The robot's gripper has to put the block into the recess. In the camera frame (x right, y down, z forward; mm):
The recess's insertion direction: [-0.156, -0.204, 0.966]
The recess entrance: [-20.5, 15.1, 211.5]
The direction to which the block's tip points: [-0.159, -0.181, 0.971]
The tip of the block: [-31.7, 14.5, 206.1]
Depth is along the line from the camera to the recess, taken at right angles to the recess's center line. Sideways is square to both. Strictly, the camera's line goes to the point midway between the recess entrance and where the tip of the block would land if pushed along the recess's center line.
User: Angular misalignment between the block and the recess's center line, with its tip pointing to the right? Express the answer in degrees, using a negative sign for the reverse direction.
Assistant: 0
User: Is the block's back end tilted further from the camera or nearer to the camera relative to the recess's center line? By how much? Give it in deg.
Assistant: Nearer, 1°
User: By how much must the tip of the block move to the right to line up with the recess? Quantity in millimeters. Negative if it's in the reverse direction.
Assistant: 12
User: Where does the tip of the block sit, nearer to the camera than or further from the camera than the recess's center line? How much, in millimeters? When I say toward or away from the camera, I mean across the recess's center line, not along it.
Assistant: Nearer, 3 mm
